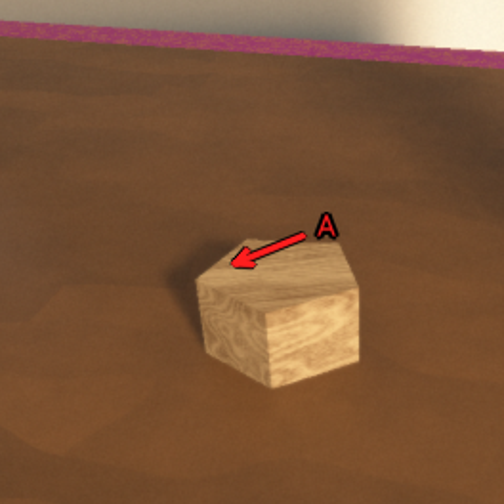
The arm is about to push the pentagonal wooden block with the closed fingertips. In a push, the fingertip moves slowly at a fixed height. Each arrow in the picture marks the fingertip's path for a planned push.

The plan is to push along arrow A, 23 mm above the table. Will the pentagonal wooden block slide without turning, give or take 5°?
No.
